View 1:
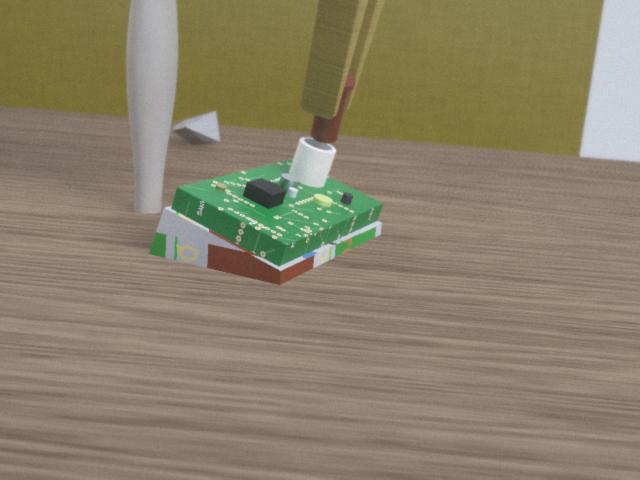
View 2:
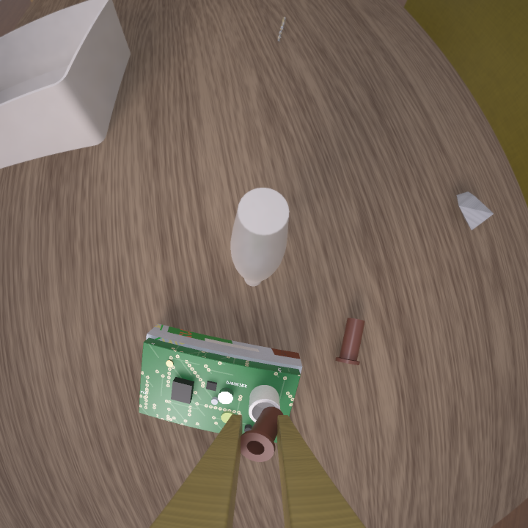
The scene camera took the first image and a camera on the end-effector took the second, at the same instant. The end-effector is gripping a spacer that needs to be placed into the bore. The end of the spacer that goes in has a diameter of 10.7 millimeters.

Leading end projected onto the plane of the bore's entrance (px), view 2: (272, 413)
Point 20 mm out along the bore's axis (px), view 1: (334, 96)
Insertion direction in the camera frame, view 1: [-0.31, 0.88, 0.35]
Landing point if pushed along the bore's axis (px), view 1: (321, 143)
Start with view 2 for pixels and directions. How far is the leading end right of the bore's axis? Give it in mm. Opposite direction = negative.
4
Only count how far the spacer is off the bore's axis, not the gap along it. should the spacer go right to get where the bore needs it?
no
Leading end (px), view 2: (272, 416)
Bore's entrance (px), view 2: (264, 412)
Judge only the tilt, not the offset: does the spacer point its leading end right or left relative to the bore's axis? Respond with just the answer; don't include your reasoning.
Right
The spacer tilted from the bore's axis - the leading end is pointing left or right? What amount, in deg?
16° right
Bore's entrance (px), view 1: (318, 144)
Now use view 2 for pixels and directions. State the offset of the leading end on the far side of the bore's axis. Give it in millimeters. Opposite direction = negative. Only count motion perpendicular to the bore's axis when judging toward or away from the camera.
0
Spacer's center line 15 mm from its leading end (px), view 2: (263, 433)
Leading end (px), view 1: (323, 136)
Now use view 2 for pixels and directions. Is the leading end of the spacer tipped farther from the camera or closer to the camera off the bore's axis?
Farther
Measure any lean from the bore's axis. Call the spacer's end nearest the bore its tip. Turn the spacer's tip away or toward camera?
toward
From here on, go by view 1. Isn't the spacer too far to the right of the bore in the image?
Yes
